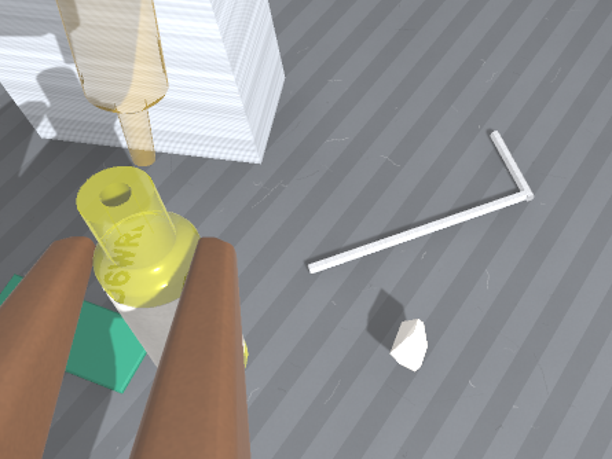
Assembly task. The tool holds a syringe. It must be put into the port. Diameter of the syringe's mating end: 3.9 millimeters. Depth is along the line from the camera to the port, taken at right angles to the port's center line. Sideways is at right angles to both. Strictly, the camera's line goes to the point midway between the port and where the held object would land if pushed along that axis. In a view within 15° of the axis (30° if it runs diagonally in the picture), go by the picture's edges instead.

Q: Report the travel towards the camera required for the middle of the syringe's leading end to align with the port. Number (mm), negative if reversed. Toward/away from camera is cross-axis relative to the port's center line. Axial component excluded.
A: 1.6
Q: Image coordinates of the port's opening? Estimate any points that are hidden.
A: (115, 194)
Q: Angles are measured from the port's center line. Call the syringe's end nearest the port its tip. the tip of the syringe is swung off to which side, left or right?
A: left
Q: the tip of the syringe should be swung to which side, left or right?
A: right
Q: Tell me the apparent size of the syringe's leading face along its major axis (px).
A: 24 px
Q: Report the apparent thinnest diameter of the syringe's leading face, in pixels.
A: 16 px
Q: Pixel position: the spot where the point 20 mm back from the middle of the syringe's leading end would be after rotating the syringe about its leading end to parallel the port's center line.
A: (90, 43)
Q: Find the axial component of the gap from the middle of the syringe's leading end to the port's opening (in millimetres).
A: 2.8 mm
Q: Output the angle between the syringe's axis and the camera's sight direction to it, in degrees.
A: 44.9 degrees
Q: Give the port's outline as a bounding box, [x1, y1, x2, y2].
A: [99, 182, 131, 206]
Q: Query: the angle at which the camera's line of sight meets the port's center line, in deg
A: 44.4 degrees
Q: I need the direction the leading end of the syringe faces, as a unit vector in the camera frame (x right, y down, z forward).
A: [-0.15, 0.58, 0.80]
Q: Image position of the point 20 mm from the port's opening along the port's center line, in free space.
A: (56, 86)
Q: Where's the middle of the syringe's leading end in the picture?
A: (143, 158)
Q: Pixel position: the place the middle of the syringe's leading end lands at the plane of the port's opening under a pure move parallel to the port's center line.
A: (149, 171)
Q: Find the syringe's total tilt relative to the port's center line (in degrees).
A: 8.1 degrees
